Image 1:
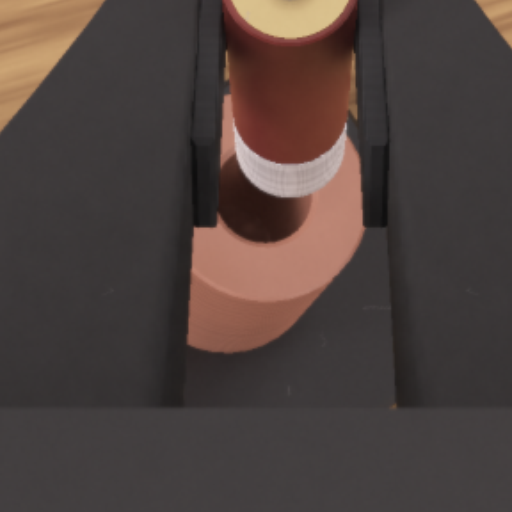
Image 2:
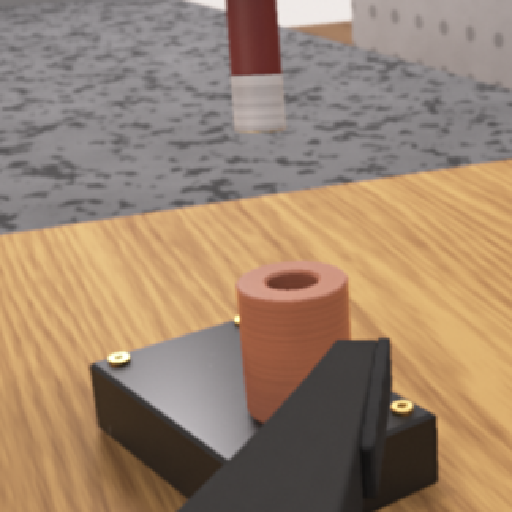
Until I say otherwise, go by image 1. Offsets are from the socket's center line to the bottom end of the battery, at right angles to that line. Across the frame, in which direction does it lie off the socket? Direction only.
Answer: left
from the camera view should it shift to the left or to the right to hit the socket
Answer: to the right
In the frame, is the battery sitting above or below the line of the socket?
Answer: Below
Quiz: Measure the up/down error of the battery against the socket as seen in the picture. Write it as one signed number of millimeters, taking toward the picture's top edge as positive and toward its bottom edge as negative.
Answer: -4.4 mm
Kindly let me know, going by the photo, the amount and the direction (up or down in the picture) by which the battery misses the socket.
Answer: Down, 4.4 mm
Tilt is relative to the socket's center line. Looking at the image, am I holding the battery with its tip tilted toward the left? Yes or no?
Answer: No
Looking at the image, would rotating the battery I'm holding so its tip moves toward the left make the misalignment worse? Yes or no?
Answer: No
